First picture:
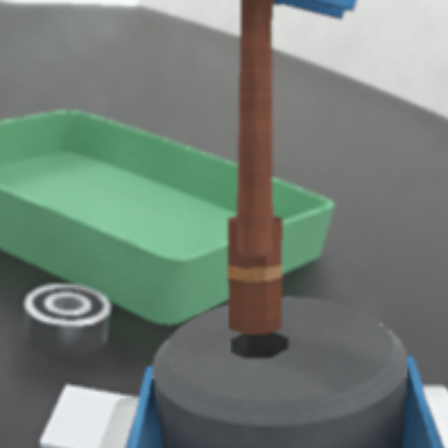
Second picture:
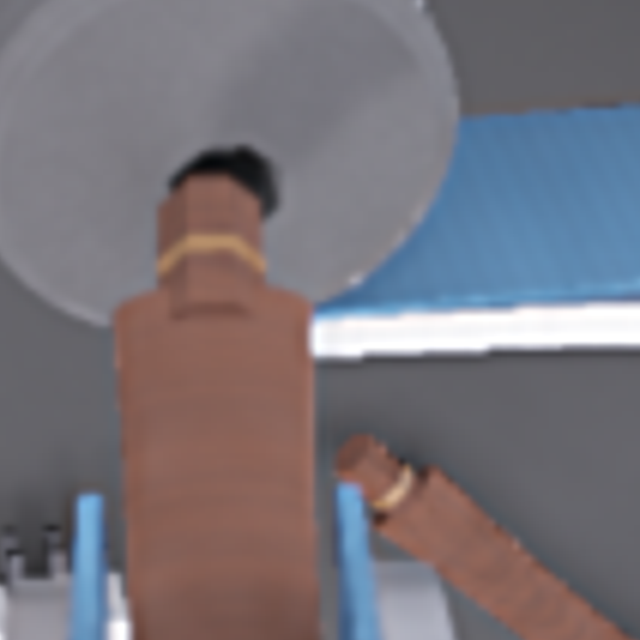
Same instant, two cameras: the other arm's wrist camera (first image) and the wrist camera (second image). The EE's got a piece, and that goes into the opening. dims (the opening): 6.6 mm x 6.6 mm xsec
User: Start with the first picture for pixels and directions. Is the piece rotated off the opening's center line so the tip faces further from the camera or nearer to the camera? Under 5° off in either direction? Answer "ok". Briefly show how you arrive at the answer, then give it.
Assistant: If it were straight, the piece would be seen about 64° from end-on
It's seen about 73° from end-on
Its tail end leans 73 - 64 = 9° further from the camera, so its tip points nearer to the camera
So: nearer
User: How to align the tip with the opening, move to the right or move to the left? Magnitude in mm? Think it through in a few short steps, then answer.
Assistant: Tip at [255, 326], opening at [258, 344]
Gap along the axis ≈ 1.7 mm
Pushed straight in, it lands at [255, 339]
Its miss has a component of 2.6 px to the left
Scale that way ≈ 9.01 px/mm
Offset = 2.6 / 9.01 = 0.3 mm
So: 0.3 mm right
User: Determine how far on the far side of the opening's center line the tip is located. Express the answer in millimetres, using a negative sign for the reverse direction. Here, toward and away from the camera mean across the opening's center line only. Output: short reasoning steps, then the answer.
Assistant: The first picture: tip at [255, 326], opening at [258, 344]
The second picture: tip at [209, 217], opening at [225, 194]
Let g be the gap along the axis, d the offset away from the first picture's camera, and s the offset to the right in the first picture
s ≈ -0.3 mm
In the first picture it looks 2.1 mm out along the axis: 0.89 g + 0.46 d = 2.1
In the second picture it looks -1.3 mm across the axis (right is positive): -0.98 d + 0.19 s = -1.3
Solving: g = 1.7 mm, d = 1.3 mm
So: 1.3
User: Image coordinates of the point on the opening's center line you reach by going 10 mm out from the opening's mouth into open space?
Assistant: [254, 260]
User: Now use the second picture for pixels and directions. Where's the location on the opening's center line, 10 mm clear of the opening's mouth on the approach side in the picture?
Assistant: [257, 299]
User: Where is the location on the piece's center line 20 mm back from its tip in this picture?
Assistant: [217, 441]
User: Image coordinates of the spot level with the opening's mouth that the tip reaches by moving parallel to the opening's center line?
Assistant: [204, 201]
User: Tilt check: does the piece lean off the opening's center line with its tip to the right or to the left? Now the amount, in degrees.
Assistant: 8° right
